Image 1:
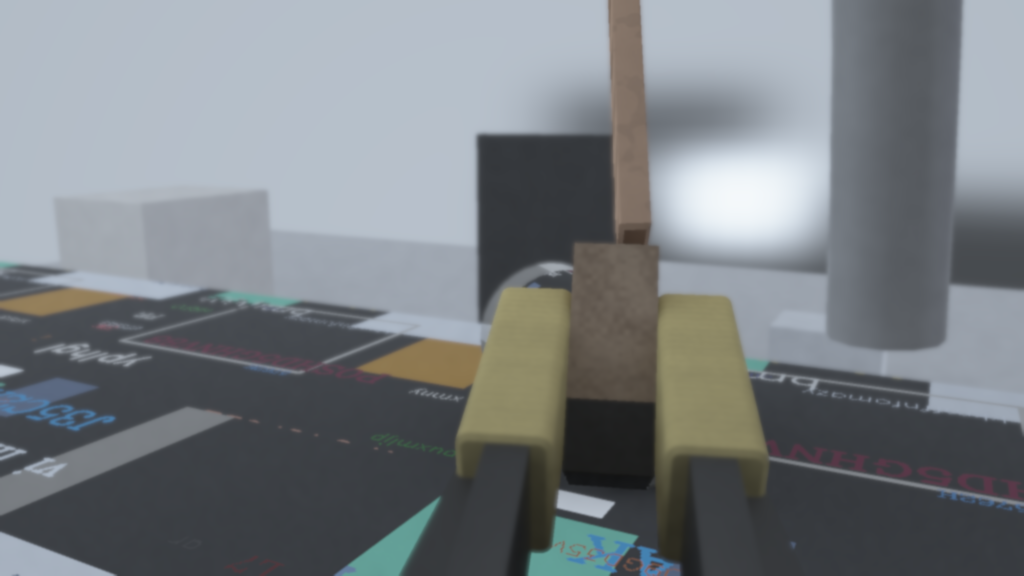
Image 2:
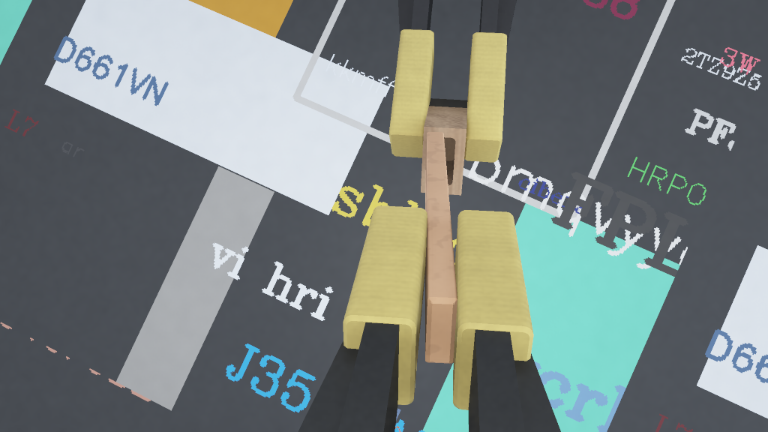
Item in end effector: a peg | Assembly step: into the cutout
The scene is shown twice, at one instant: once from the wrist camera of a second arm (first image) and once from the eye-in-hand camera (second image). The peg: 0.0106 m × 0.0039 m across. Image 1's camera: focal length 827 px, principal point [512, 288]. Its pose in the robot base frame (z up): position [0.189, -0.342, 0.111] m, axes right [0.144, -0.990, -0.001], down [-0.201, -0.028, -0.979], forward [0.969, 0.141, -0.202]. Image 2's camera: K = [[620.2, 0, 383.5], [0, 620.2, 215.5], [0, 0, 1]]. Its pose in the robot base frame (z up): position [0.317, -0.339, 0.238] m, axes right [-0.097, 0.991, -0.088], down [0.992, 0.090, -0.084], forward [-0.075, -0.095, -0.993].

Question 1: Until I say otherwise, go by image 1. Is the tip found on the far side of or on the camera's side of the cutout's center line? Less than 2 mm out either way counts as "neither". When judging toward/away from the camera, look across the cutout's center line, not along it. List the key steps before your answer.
Image 1: tip at [633, 244], cutout at [615, 267]
Image 2: tip at [434, 153], cutout at [442, 161]
Let g be the gap along the axis, d the offset away from image 1's camera, and s the offset to the right in image 1
s ≈ 2.1 mm
In image 1 it looks 2.9 mm out along the axis: 0.94 g - 0.33 d = 2.9
In image 2 it looks -1.7 mm out along the axis: 0.34 g + 0.94 d + 0.04 s = -1.7
Solving: g = 2.1 mm, d = -2.7 mm
Final answer: Camera's side
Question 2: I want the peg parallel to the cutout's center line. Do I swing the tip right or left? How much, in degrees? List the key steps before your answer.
Tip at [633, 244]
30 mm back along its center line: [624, 38]
If it were straight, that would be at [640, 36]
The difference has a component of 15.4 px left
At about 7.5 px/mm, that's 15.4 / 7.5 = 2.1 mm
Its rear end leans asin(2.1 / 30) = 4° that way, so its tip points right
Final answer: 4° left
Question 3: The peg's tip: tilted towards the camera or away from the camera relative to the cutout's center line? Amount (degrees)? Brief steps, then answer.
Tip at [633, 244]
30 mm back along its center line: [624, 38]
If it were straight, that would be at [640, 36]
The difference has a component of 1.5 px away from the camera
At about 4.44 px/mm, that's 1.5 / 4.44 = 0.3 mm
Its rear end leans asin(0.3 / 30) = 1° that way, so its tip points towards the camera
Final answer: 1° towards
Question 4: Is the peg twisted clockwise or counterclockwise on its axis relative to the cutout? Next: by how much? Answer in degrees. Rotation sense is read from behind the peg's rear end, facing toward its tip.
1° counterclockwise
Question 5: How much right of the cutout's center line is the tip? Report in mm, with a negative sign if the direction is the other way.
+2.1
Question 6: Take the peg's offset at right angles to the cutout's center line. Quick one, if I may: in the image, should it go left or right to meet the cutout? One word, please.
left
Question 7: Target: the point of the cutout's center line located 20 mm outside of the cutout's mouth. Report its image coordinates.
[621, 126]
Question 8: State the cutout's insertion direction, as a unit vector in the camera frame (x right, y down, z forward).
[-0.07, 0.95, -0.30]
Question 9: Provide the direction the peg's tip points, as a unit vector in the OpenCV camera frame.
[-0.01, 0.95, -0.32]
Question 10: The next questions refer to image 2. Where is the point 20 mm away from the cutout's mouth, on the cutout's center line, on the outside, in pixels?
[438, 194]
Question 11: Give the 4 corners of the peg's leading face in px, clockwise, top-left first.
[428, 132], [441, 133], [439, 172], [427, 172]
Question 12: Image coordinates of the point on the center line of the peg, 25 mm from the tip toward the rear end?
[435, 197]
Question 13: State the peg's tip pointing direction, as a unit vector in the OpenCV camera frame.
[0.06, -0.43, 0.90]
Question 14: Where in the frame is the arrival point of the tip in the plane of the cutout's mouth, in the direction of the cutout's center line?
[434, 150]
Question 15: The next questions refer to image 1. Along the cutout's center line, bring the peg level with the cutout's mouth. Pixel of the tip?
[633, 260]
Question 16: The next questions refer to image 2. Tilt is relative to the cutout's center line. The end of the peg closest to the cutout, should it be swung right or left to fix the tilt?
It should be swung right.
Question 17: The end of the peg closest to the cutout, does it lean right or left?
It leans left.
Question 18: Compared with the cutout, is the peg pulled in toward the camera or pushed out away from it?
Pulled in
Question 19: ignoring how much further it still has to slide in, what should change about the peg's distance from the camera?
make it farther
